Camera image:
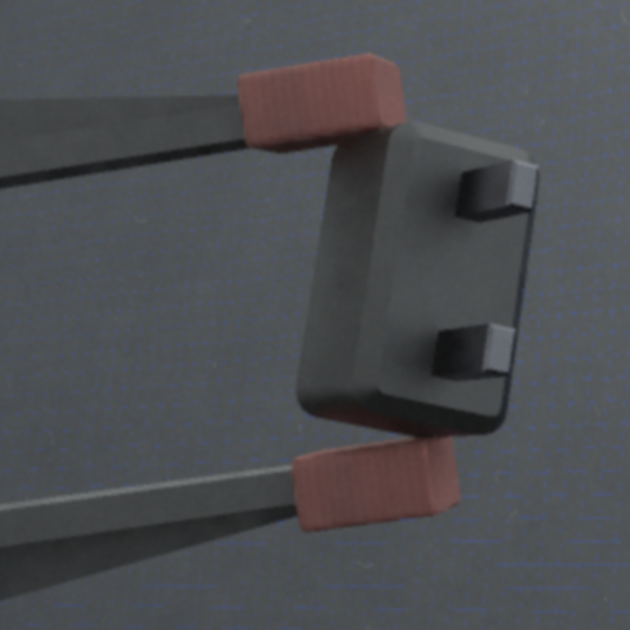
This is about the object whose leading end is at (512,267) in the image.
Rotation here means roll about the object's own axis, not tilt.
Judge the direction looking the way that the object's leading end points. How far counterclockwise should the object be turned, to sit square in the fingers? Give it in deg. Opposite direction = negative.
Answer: -18
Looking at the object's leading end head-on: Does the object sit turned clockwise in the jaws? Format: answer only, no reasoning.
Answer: yes
